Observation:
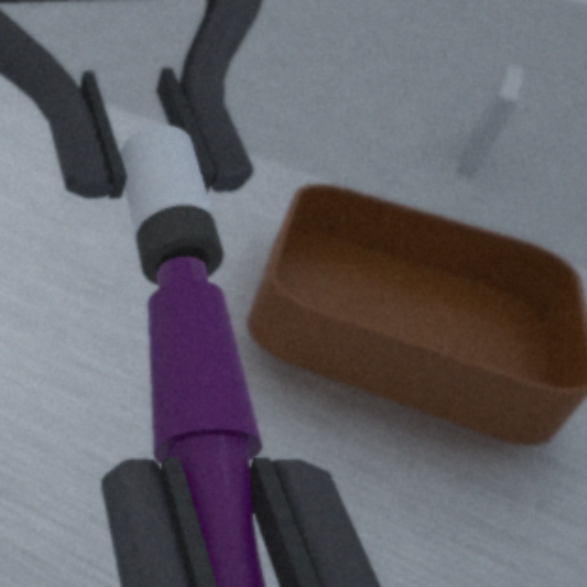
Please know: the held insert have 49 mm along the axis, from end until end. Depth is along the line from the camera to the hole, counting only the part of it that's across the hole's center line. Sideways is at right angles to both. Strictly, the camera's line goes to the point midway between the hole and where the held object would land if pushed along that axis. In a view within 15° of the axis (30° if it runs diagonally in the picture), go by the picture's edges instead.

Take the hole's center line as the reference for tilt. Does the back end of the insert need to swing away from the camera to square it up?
No
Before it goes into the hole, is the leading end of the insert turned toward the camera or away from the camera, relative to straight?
toward
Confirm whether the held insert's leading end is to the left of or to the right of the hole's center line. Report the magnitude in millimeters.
left, 0.4 mm
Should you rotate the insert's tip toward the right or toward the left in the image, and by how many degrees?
Toward the left, 5°
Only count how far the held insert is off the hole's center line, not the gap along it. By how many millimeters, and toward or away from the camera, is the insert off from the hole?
3.8 mm toward the camera.
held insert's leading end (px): [181, 270]
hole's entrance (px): [182, 263]
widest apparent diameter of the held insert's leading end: 50 px
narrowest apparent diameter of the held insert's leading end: 27 px
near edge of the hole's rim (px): [178, 247]
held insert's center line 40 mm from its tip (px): [223, 563]
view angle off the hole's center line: 50 deg
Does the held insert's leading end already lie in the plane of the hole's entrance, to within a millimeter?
no
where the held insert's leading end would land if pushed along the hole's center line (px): [175, 247]
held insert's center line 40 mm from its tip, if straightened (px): [250, 548]
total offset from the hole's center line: 3.9 mm
